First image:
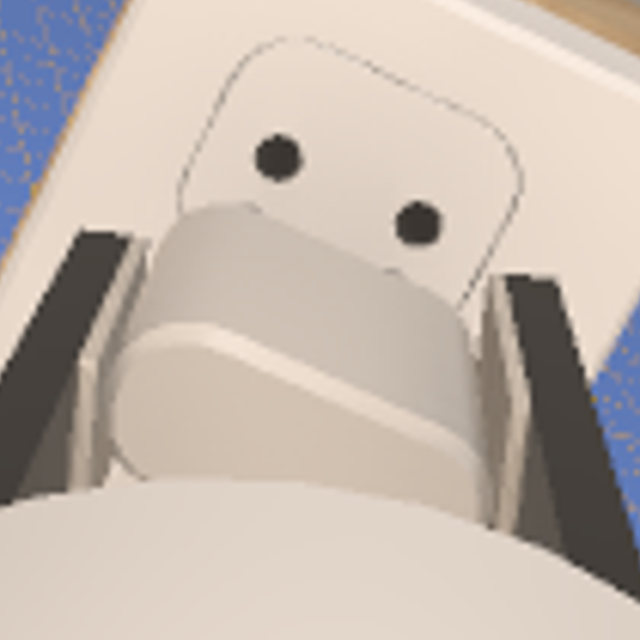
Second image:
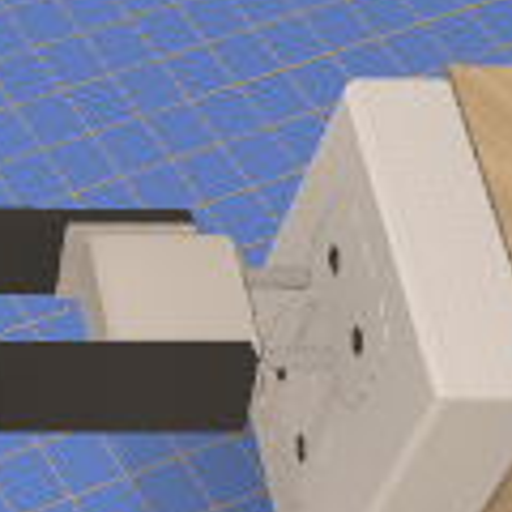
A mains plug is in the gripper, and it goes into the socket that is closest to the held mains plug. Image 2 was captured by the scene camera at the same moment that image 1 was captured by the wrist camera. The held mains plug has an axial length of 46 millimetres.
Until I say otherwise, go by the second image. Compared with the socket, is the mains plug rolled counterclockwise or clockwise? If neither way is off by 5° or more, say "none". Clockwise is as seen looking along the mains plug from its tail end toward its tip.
none
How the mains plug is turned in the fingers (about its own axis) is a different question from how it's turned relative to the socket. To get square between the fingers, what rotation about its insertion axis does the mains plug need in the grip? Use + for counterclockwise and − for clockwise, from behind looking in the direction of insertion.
20°
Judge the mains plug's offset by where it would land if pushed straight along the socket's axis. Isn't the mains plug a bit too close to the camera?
No
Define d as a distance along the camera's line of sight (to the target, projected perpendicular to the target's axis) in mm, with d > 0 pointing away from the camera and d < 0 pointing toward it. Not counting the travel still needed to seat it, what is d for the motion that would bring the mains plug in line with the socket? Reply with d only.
-6
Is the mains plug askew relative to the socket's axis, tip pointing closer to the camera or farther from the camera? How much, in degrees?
0°
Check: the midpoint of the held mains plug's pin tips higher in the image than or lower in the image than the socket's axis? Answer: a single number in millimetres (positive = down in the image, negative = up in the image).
4
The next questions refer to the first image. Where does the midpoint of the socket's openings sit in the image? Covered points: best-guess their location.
(348, 191)
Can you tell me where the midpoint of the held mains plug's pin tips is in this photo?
(318, 251)
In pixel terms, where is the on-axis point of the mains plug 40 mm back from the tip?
(299, 431)
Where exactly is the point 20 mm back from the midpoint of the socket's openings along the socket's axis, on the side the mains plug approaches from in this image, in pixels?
(344, 260)
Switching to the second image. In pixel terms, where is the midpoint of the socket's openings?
(345, 299)
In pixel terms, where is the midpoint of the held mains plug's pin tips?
(320, 318)
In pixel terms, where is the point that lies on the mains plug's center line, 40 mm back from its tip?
(122, 317)
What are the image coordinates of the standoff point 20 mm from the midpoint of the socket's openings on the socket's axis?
(245, 299)
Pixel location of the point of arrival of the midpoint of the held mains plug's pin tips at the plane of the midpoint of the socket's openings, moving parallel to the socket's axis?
(334, 318)
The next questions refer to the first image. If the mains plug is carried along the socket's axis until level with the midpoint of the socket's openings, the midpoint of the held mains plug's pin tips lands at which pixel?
(319, 241)
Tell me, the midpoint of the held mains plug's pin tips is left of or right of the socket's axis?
Left
